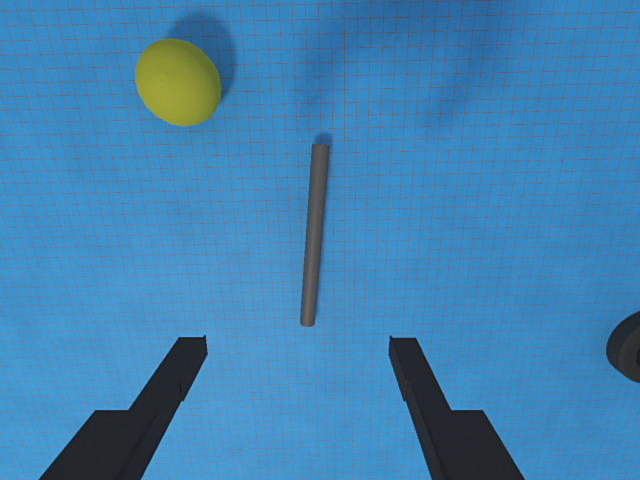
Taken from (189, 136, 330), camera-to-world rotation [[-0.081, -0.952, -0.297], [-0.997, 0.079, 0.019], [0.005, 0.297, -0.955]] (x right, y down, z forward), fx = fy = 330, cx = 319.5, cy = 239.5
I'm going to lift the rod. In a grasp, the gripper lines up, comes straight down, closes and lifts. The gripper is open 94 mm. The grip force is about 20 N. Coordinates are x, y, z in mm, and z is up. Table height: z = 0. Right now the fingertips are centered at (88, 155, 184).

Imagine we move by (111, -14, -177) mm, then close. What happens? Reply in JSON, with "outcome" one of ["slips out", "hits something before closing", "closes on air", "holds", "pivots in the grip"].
{"outcome": "closes on air"}
